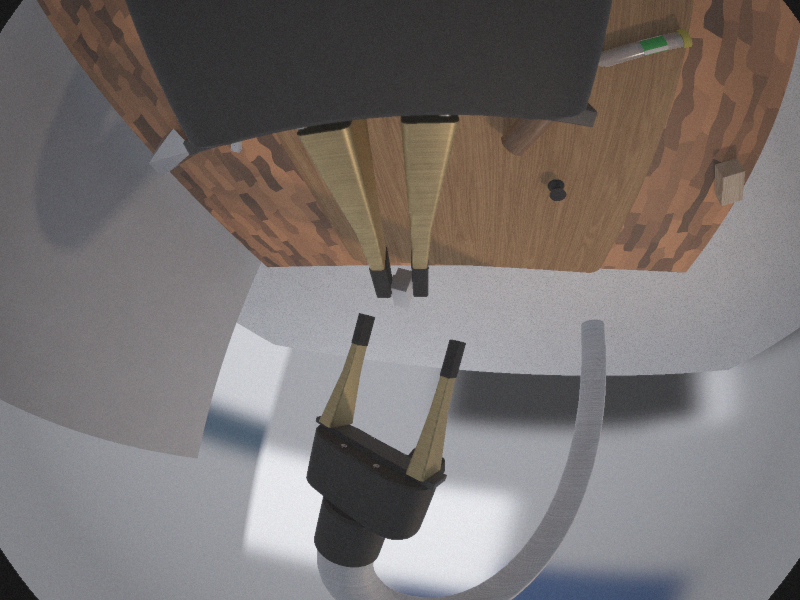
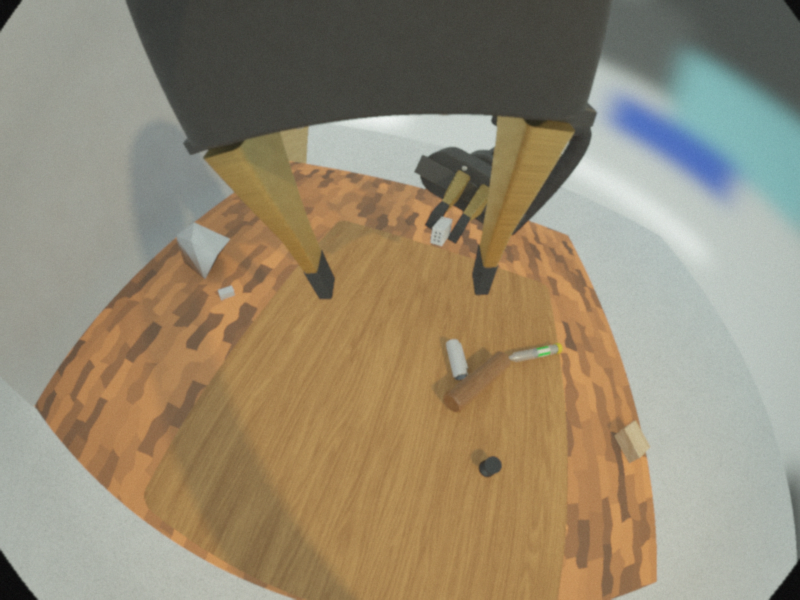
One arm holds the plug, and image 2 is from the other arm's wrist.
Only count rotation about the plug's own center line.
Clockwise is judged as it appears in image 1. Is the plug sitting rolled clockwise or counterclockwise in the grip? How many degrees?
clockwise, 18.2 deg
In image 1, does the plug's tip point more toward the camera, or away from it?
away
